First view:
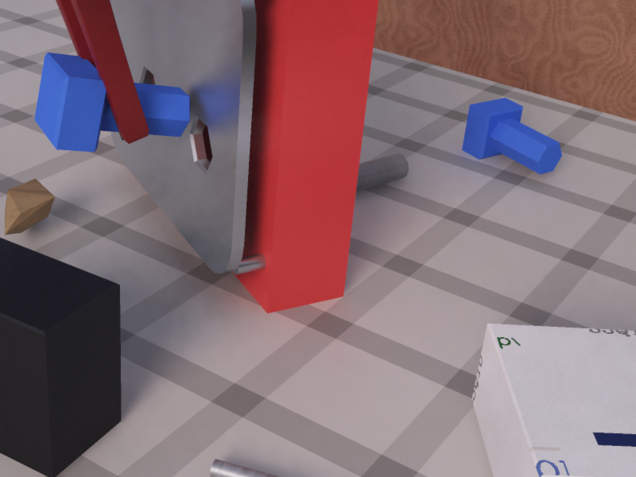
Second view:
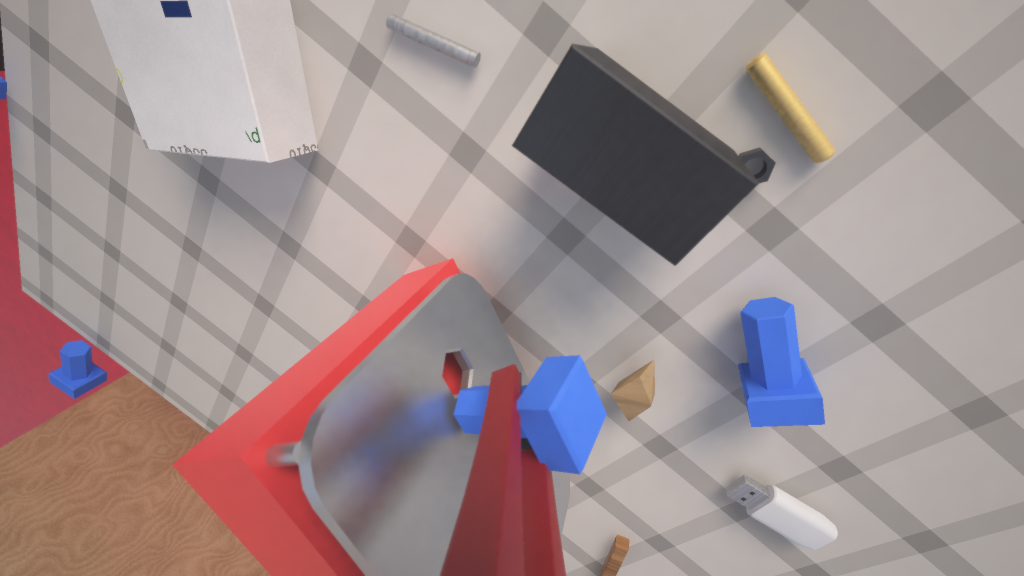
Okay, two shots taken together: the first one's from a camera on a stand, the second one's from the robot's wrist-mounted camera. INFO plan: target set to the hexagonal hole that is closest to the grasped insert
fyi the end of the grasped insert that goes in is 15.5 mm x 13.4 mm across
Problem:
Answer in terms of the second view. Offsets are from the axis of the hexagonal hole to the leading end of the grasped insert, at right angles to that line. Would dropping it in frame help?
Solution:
No
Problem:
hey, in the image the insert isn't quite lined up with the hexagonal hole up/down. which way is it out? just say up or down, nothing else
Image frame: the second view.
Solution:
down
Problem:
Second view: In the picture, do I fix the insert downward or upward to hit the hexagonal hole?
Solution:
Fix it upward in the picture.
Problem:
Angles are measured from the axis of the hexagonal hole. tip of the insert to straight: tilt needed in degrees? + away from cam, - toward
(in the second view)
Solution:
-10°
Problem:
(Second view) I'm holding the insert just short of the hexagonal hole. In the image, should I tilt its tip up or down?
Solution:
Down
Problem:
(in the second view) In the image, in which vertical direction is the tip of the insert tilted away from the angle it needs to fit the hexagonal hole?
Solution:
Up
